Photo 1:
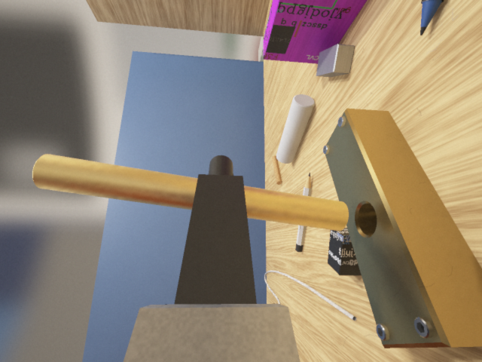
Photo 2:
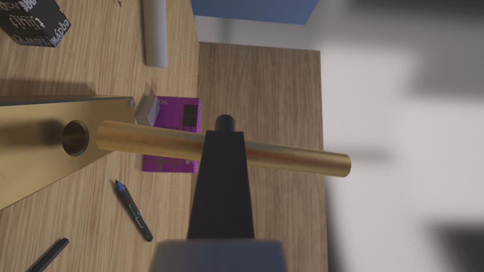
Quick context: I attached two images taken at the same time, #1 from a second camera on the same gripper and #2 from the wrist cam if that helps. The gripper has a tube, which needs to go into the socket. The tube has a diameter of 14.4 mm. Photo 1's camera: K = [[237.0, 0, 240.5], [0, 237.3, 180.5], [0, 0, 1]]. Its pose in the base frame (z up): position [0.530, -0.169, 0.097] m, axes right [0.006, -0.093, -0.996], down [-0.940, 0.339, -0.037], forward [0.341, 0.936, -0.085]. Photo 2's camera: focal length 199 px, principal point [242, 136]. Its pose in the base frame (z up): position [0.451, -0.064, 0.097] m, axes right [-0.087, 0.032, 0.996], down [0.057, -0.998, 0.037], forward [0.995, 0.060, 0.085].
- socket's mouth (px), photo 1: [364, 219]
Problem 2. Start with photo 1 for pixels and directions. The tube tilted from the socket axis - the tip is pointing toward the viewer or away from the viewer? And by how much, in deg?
away, 4°
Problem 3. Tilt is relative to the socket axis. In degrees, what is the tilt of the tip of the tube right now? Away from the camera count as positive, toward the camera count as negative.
+4°
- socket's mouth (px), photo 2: [76, 138]
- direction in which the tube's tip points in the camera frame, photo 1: [0.98, 0.16, 0.14]
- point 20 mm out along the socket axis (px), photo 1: [325, 218]
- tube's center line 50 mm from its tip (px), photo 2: [207, 147]
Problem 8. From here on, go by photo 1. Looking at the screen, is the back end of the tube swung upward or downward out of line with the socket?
upward
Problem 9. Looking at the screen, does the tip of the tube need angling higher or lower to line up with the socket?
Higher
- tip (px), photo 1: [339, 216]
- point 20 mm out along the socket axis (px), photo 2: [120, 139]
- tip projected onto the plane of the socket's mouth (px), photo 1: [361, 216]
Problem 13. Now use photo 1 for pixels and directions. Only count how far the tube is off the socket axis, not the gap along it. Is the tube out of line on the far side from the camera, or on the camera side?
On the far side from the camera, 2.5 mm.
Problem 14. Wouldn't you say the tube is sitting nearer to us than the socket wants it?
No
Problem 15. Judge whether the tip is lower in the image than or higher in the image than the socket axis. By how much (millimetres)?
higher, 1.2 mm
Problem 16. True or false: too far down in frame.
False
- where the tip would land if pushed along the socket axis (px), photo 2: [79, 133]
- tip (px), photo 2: [104, 134]
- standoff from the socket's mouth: 11.4 mm
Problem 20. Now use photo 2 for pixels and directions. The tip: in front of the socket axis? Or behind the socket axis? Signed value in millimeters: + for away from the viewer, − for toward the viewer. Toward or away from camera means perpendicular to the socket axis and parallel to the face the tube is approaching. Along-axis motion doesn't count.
1.7
